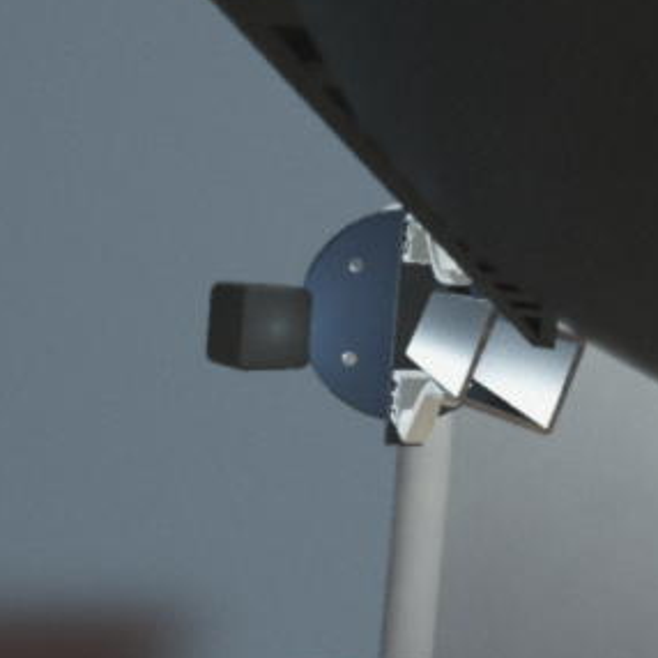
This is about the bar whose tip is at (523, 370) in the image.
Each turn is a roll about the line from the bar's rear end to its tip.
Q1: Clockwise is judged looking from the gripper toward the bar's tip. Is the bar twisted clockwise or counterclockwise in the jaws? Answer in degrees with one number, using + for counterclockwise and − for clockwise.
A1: 18

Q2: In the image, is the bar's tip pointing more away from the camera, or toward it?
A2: toward
